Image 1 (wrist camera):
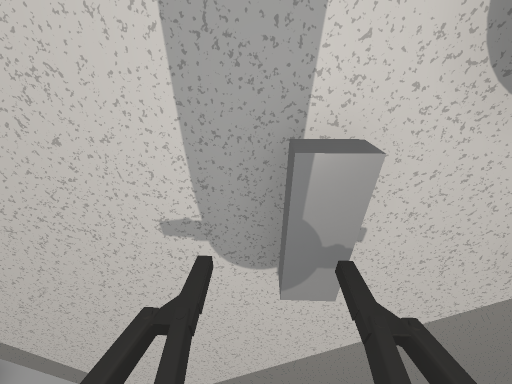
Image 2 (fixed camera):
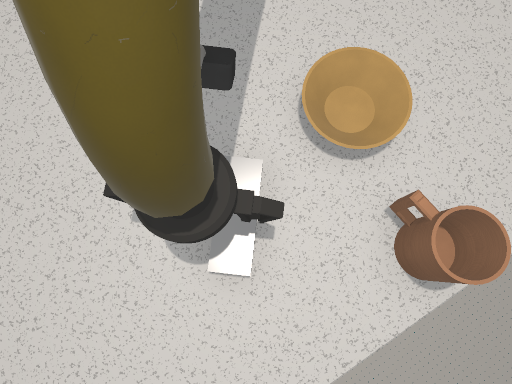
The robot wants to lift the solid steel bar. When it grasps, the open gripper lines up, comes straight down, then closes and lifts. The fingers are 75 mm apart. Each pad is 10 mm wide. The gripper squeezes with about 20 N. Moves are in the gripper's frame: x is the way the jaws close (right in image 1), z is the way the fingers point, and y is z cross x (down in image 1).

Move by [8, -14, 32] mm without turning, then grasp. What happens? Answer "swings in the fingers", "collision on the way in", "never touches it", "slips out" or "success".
collision on the way in
